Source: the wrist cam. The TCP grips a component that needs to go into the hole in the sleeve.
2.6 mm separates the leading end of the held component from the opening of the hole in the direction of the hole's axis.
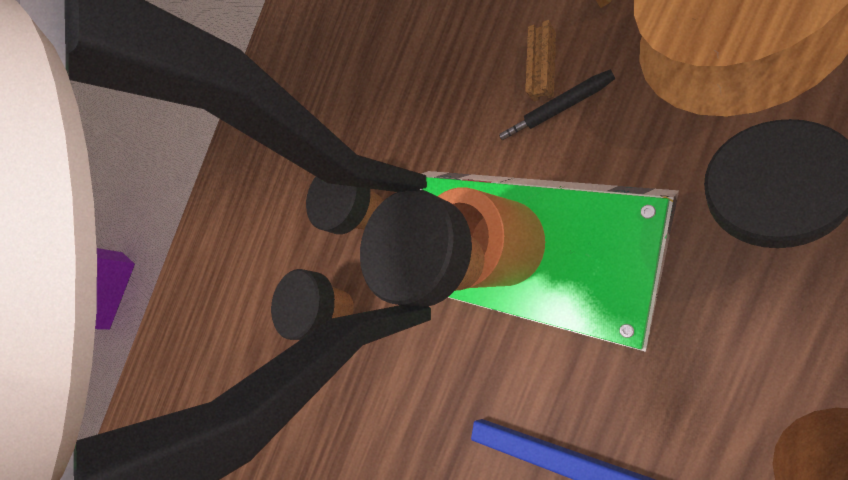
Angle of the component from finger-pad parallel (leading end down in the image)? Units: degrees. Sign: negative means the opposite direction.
+12
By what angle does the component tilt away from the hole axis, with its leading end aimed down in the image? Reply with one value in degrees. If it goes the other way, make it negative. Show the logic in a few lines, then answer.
Leading end at (459,262)
30 mm back along its center line: (407,246)
If it were straight, that would be at (406,260)
The difference has a component of 13.7 px up in the image
At about 3.32 px/mm, that's 13.7 / 3.32 = 4.1 mm
Its rear end leans asin(4.1 / 30) = 8° that way, so its leading end points down in the image
=> +8
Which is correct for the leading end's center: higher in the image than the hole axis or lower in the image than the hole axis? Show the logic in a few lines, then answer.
Leading end at (459,262), hole at (457,237)
Gap along the axis ≈ 2.6 mm
Pushed straight in, it lands at (463,262)
Its miss has a component of 24.1 px down in the image
Scale that way ≈ 2.77 px/mm
Offset = 24.1 / 2.77 = 8.7 mm
=> lower
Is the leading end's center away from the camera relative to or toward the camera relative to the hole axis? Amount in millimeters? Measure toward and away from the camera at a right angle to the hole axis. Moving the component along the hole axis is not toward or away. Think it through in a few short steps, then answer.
Leading end at (459,262), hole at (457,237)
Gap along the axis ≈ 2.6 mm
Pushed straight in, it lands at (463,262)
Its miss has a component of 7.6 px toward the camera
Scale that way ≈ 2.37 px/mm
Offset = 7.6 / 2.37 = 3.2 mm
=> toward, 3.2 mm
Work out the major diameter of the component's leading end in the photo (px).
56 px
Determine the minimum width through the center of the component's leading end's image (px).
47 px
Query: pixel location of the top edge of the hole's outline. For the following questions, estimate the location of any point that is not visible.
(459,202)
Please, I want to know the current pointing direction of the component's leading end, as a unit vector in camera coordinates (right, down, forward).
[0.58, 0.19, 0.79]
